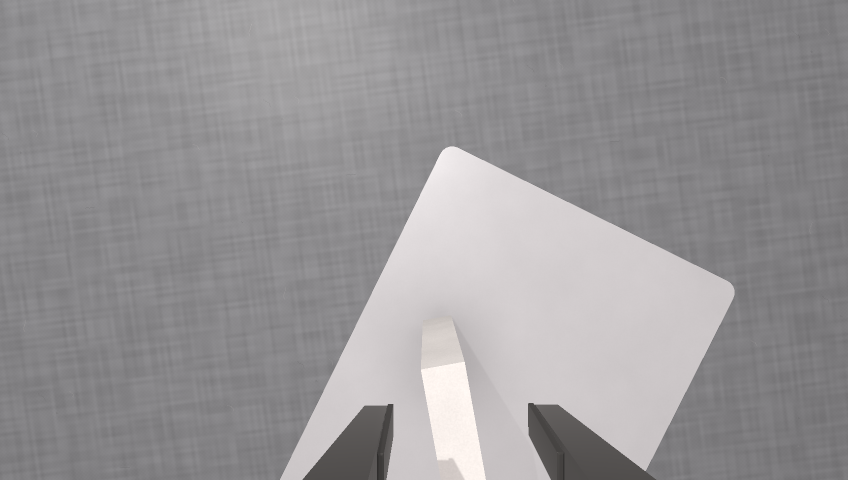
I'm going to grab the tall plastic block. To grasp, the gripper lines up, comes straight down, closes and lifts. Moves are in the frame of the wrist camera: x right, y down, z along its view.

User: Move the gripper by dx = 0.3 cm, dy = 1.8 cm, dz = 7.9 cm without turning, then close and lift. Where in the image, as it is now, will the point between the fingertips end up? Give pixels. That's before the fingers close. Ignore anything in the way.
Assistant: (455, 395)

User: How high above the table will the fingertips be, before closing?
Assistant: 7.3 cm

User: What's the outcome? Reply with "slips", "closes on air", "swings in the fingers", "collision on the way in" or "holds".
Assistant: holds

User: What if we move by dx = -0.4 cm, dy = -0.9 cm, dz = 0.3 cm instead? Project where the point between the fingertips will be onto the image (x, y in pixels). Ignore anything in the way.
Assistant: (447, 385)
